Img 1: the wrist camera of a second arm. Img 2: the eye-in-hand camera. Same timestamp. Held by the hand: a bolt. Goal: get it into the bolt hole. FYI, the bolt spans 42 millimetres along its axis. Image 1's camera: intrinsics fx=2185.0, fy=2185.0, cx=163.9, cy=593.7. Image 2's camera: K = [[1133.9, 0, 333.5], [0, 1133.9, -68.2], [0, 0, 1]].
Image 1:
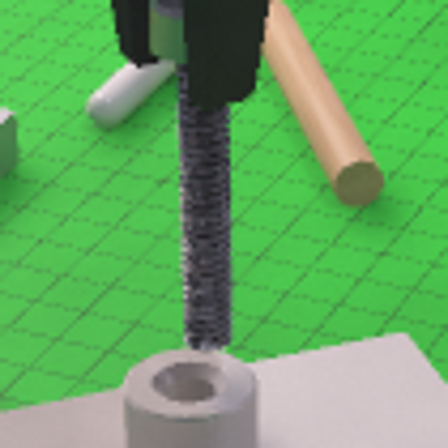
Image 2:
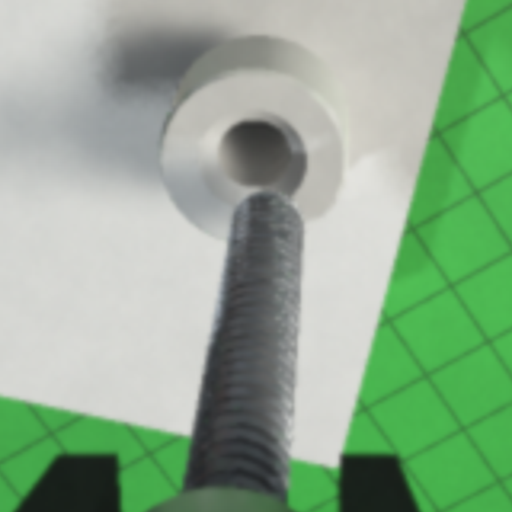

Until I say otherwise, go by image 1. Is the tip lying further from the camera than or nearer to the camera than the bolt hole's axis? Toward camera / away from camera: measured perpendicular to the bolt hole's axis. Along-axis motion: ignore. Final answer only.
further
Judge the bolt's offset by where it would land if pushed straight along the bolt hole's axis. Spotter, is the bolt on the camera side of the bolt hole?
No
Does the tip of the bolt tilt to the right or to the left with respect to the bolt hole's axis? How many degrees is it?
left, 1 degree
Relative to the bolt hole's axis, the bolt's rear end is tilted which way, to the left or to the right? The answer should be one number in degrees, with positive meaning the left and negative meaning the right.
-1
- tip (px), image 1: [208, 340]
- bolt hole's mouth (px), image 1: [189, 381]
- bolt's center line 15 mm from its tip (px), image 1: [206, 225]
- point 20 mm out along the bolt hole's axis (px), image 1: [184, 230]
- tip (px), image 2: [268, 221]
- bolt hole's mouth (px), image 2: [252, 160]
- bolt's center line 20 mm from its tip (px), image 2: [249, 376]
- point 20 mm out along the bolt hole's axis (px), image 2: [227, 289]
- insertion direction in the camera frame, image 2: [0.02, -0.23, 0.97]
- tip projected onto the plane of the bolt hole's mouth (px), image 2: [271, 200]
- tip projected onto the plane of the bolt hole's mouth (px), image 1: [209, 367]
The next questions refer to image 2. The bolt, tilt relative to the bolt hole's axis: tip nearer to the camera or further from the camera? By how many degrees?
nearer, 1 degree
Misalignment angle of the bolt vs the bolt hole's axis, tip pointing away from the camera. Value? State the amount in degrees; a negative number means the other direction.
-1
